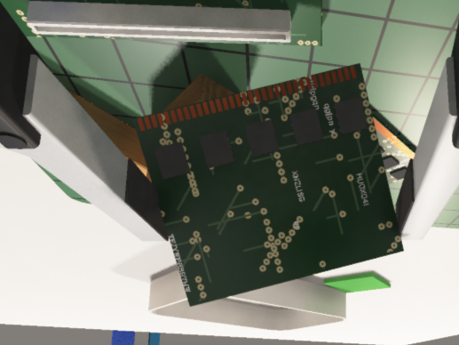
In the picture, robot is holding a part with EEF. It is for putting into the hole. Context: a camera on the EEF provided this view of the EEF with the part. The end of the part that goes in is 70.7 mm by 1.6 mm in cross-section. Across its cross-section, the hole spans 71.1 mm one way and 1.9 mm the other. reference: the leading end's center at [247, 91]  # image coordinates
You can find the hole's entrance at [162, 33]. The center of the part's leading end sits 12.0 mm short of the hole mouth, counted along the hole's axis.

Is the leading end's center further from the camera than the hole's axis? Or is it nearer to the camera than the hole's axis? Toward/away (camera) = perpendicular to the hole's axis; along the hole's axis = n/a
further
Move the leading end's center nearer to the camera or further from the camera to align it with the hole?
nearer
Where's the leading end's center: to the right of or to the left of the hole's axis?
right
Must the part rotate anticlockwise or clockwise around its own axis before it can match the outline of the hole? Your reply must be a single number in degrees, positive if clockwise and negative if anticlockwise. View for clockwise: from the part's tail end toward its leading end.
1
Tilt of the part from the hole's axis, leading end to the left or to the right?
left
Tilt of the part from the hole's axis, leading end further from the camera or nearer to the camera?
nearer
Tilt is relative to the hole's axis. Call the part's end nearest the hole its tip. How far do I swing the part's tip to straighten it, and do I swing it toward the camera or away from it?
13°, away from the camera
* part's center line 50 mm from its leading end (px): [290, 252]
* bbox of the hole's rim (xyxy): [37, 26, 282, 39]
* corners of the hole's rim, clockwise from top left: [37, 26], [281, 34], [282, 39], [41, 31]
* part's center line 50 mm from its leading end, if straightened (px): [240, 248]
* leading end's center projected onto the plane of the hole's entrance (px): [248, 56]
